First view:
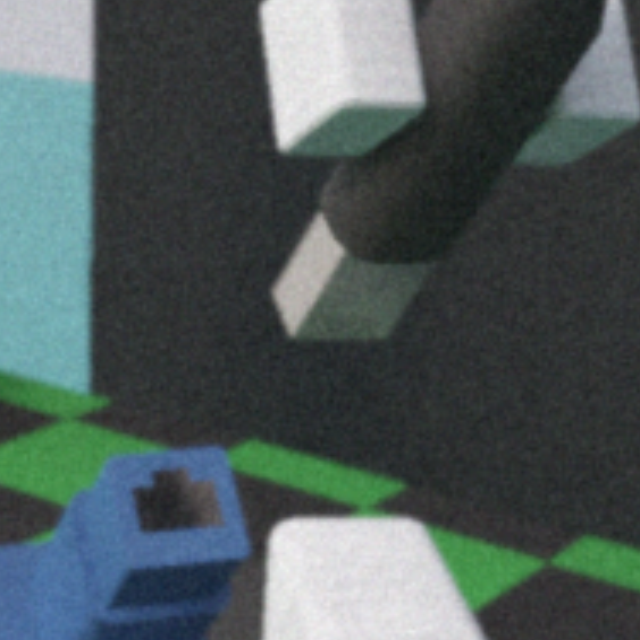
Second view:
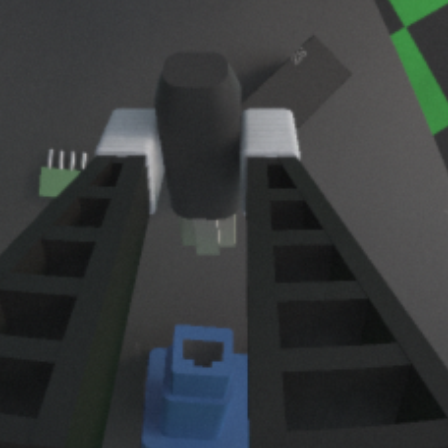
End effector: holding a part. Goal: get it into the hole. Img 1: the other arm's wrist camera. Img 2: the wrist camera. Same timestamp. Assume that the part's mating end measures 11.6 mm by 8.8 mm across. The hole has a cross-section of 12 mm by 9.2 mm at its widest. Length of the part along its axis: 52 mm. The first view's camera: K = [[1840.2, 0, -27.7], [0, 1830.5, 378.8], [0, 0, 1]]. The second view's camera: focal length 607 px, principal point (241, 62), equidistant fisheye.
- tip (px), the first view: (328, 316)
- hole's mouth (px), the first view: (177, 506)
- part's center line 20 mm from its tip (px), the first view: (404, 194)
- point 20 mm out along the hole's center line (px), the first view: (216, 445)
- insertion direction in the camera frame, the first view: [-0.15, 0.45, 0.88]
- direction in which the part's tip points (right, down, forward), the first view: [-0.25, 0.61, 0.75]
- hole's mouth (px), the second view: (203, 350)
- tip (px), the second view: (208, 233)
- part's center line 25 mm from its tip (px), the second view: (203, 169)
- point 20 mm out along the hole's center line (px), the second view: (209, 315)
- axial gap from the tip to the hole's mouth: 53.9 mm
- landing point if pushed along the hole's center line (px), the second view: (190, 348)
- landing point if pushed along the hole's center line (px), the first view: (203, 505)
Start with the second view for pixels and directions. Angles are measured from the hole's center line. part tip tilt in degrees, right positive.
7
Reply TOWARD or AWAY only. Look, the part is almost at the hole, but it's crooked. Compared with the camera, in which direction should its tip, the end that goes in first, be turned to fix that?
TOWARD
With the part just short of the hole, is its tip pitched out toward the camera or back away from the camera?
Back away from the camera
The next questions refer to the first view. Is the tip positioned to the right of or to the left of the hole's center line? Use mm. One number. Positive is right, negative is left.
3.6
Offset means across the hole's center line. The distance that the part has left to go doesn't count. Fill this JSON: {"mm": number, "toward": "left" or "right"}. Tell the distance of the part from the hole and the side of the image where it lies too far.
{"mm": 3.6, "toward": "right"}
